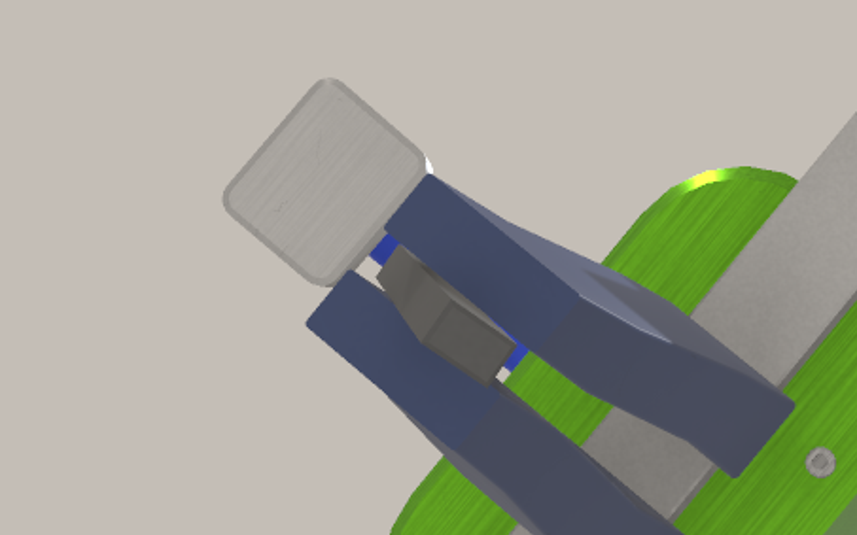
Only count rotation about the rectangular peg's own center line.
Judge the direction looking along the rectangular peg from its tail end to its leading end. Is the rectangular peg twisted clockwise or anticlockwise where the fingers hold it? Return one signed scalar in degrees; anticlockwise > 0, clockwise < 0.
-4

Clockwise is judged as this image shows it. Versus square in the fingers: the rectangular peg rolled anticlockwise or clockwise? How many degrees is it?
Anticlockwise, 4 deg
